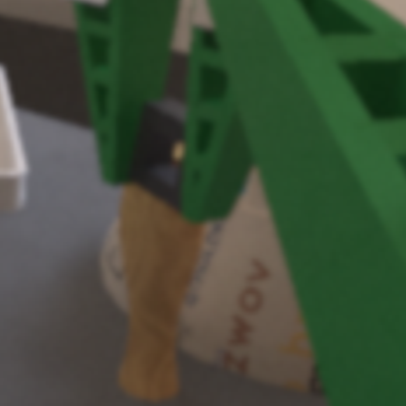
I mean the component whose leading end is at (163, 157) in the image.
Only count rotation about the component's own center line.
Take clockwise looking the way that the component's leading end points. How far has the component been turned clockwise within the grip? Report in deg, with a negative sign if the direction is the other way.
-8
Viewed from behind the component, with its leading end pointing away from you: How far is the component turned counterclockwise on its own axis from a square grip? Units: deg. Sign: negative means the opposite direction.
8
